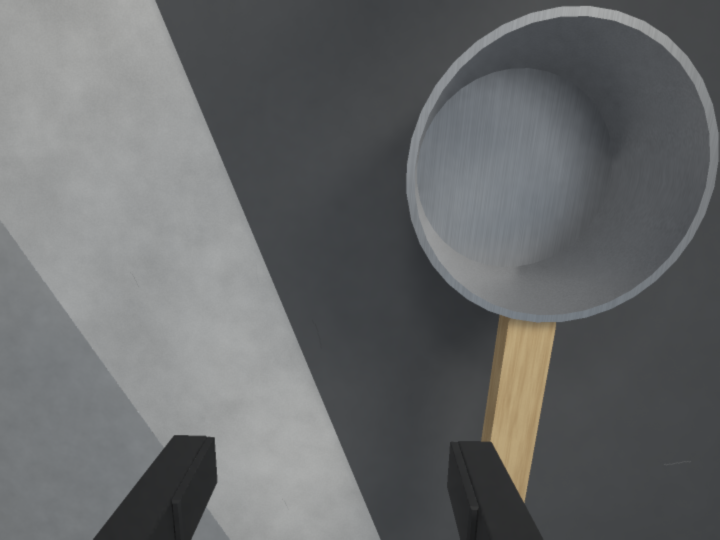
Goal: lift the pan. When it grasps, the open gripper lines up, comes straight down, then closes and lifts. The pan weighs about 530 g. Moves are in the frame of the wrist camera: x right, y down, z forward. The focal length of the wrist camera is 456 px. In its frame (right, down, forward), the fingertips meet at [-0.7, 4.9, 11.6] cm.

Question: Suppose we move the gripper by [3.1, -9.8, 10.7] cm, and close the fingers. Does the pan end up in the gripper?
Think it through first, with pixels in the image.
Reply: Open fingertips: [348, 169] and [468, 171]
Their height above the table: 3.3 cm
Way in: clear.
The fingers overlap it by 3.2 cm from their tips.
Width at the pads: 0.6 cm
Once gripped, the pads press on it about 5° from head-on.
Weight: about 530 g
Center of mass: [525, 190], 6.1 cm horizontally from the middle of where it's gripped
The pads can hold that.
Answer: Yes

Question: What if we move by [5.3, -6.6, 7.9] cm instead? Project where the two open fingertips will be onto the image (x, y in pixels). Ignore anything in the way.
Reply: [397, 229] and [535, 231]

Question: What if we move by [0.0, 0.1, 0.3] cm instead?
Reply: [219, 457] and [446, 462]
